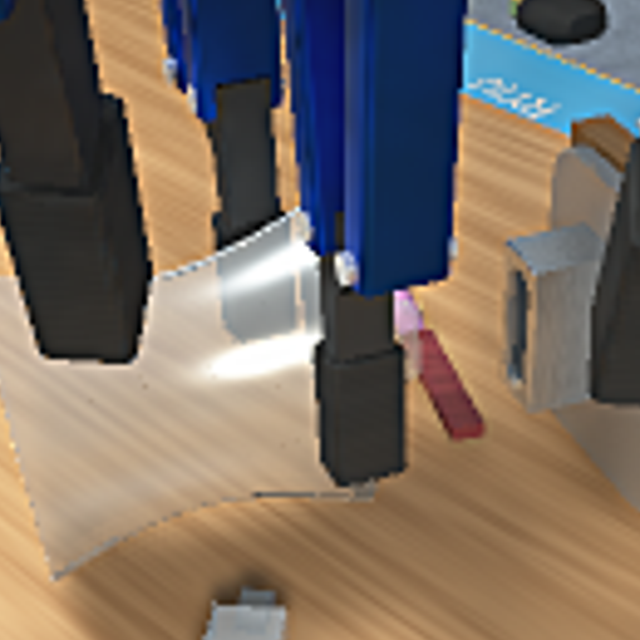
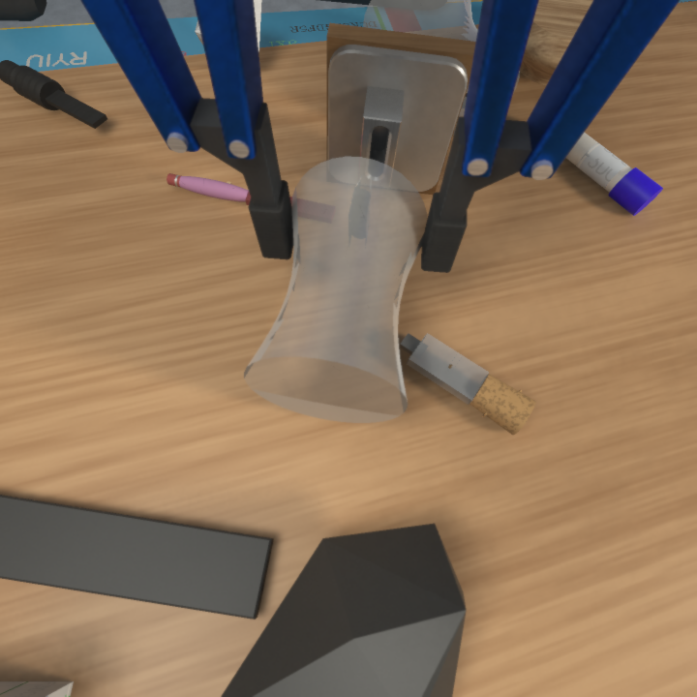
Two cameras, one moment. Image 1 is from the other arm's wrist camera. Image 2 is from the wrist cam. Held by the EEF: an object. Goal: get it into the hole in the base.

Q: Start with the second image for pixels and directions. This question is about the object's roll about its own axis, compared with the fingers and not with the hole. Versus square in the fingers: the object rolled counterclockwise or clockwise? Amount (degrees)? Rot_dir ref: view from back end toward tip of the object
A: 0 deg

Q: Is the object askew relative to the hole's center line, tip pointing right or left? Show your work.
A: Tip at (365, 190)
50 mm back along its center line: (341, 317)
If it were straight, that would be at (349, 316)
The difference has a component of 8.5 px left
At about 3.34 px/mm, that's 8.5 / 3.34 = 2.5 mm
Its back end leans asin(2.5 / 50) = 3° that way, so its tip points right
So: right

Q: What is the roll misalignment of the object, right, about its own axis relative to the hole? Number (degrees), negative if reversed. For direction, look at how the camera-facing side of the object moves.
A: -3

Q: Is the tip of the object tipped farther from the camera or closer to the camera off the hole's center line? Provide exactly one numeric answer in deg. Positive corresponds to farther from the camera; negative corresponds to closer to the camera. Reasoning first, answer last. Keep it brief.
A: Tip at (365, 190)
50 mm back along its center line: (341, 317)
If it were straight, that would be at (349, 316)
The difference has a component of 2.6 px farther from the camera
At about 1.58 px/mm, that's 2.6 / 1.58 = 1.6 mm
Its back end leans asin(1.6 / 50) = 2° that way, so its tip points closer to the camera
So: -2

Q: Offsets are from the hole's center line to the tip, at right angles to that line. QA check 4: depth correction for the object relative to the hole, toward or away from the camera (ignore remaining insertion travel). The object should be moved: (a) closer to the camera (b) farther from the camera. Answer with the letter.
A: b
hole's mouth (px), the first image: (516, 329)
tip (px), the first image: (416, 338)
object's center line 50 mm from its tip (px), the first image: (150, 401)
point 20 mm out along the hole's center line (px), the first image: (417, 353)
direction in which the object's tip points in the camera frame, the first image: [0.95, -0.26, 0.19]
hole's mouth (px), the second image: (377, 155)
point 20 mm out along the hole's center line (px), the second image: (373, 196)
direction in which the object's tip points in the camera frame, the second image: [0.16, -0.90, 0.40]
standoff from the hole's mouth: 18.9 mm
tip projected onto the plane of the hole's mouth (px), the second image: (370, 151)
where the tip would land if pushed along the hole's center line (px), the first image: (510, 316)
